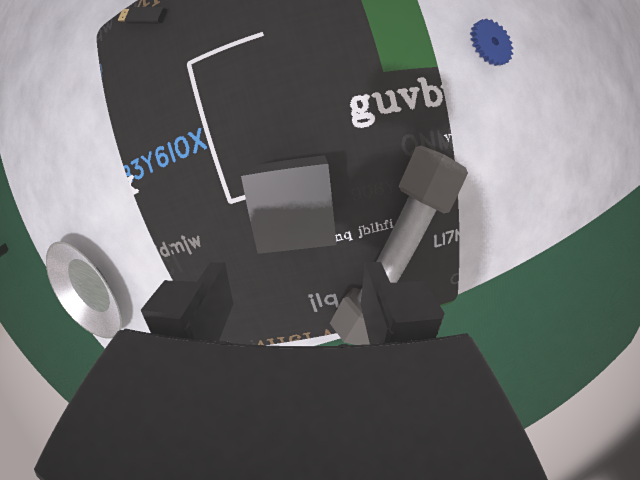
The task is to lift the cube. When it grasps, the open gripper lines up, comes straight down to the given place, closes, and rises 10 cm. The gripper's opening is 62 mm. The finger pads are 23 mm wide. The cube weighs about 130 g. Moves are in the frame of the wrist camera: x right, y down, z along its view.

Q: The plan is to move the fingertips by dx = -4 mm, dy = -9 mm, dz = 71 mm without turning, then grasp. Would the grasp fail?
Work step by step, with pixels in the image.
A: Open fingertips: (257, 254) and (341, 254)
Their height above the table: 34 mm
Way in: clear.
The fingers overlap it by 18 mm from their tips.
They meet a corner or a slope.
That's too steep for friction to hold.
Answer: Yes

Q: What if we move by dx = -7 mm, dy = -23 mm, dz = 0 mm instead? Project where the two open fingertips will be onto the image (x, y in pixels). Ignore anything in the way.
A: (216, 233) and (347, 232)

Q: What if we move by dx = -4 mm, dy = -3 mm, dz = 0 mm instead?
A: (222, 276) and (354, 277)
